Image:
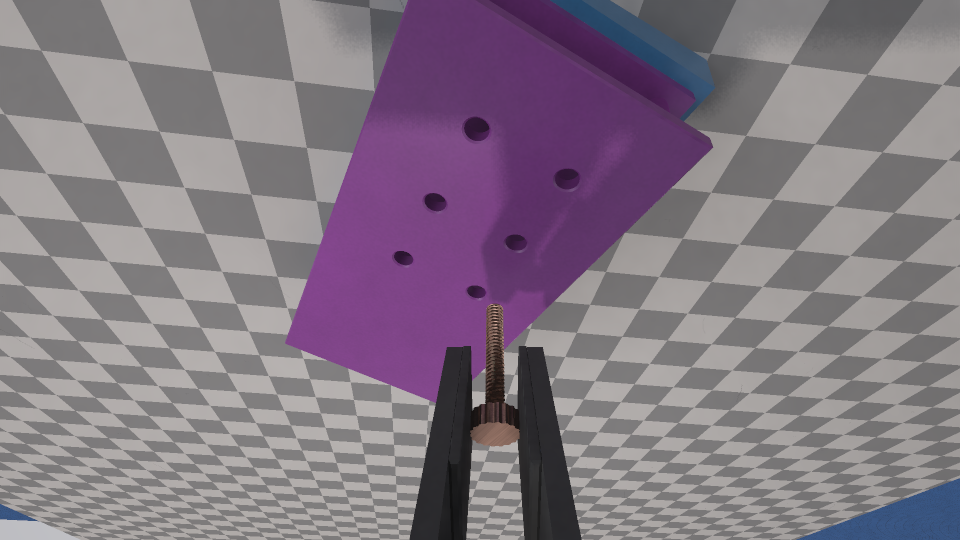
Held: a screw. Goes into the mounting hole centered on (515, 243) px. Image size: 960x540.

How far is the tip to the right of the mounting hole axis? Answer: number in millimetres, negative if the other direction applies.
-2.3
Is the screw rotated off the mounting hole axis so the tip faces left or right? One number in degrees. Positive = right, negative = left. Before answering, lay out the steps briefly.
Tip at (494, 308)
30 mm back along its center line: (495, 430)
If it were straight, that would be at (473, 429)
The difference has a component of 21.8 px right
At about 5.37 px/mm, that's 21.8 / 5.37 = 4.1 mm
Its rear end leans asin(4.1 / 30) = 8° that way, so its tip points left
So: -8
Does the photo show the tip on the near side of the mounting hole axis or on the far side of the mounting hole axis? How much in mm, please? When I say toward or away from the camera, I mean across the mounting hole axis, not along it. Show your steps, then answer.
Tip at (494, 308), mounting hole at (515, 243)
Gap along the axis ≈ 7.8 mm
Pushed straight in, it lands at (499, 284)
Its miss has a component of 42.3 px to the far side
Scale that way ≈ 3.06 px/mm
Offset = 42.3 / 3.06 = 13.8 mm
So: 13.8 mm to the far side
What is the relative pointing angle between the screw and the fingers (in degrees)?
25
